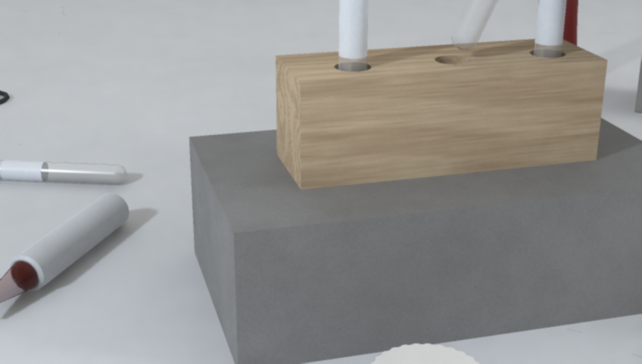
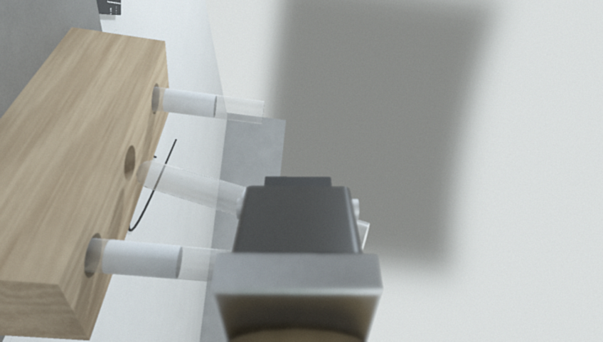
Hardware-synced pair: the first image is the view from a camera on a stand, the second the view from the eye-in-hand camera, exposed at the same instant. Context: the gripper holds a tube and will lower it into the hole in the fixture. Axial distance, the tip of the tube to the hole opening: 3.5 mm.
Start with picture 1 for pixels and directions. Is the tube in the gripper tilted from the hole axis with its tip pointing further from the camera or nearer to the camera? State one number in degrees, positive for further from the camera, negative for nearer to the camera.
0
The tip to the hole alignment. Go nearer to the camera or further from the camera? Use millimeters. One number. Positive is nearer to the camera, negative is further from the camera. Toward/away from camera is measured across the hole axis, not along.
+1.5
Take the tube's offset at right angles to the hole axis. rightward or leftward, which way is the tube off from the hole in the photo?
rightward
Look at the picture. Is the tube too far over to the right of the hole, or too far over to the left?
right
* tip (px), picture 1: [459, 48]
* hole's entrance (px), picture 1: [452, 60]
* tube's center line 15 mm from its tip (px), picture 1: [480, 5]
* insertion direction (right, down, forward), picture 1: [0.00, 0.93, 0.37]
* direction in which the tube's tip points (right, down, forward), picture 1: [-0.38, 0.84, 0.40]
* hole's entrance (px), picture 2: [130, 163]
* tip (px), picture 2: [139, 171]
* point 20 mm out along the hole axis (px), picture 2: [194, 170]
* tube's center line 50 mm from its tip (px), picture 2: [287, 215]
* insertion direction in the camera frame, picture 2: [-0.99, -0.11, -0.12]
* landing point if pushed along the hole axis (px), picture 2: [128, 169]
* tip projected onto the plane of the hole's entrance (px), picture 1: [458, 59]
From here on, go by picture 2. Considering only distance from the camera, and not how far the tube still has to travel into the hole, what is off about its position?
It is too close to the camera
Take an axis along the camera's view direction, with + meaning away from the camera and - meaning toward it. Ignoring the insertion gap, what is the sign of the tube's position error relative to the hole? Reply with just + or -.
-
